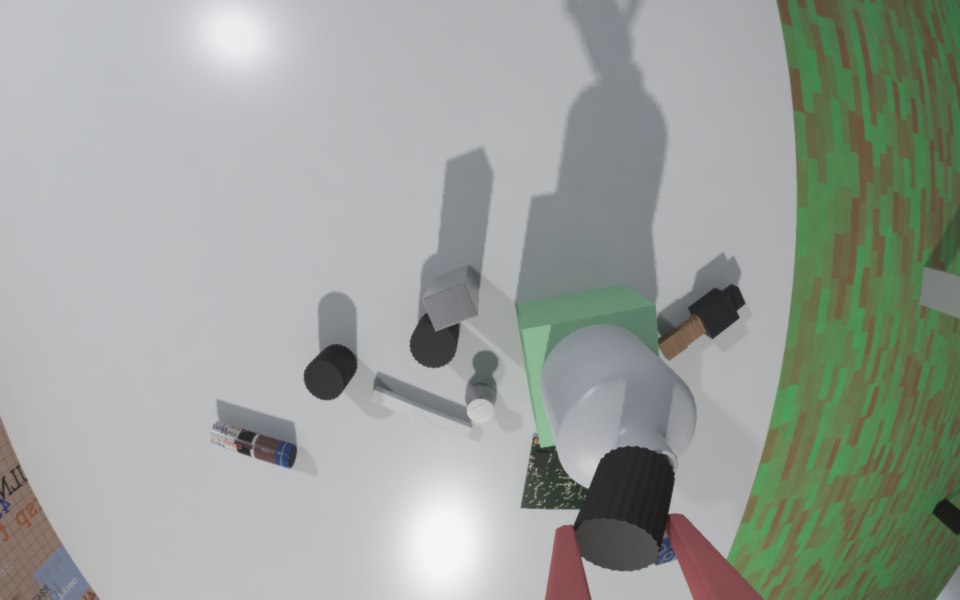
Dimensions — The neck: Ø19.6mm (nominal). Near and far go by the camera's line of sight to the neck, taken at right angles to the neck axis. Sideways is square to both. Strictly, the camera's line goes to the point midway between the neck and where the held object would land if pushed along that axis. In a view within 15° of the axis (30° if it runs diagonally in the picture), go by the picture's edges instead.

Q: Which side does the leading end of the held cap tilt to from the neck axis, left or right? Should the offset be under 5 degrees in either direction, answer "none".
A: Right
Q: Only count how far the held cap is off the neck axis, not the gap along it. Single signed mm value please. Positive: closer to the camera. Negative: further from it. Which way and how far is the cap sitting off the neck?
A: 9
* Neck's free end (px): [652, 472]
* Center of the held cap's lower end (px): [635, 475]
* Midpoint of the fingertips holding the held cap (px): [620, 525]
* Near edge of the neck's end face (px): [642, 454]
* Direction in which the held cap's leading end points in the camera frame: [0.45, -0.40, 0.80]
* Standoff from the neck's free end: 6 mm
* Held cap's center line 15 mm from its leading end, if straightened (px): [650, 504]
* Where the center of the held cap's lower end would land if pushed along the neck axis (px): [629, 464]
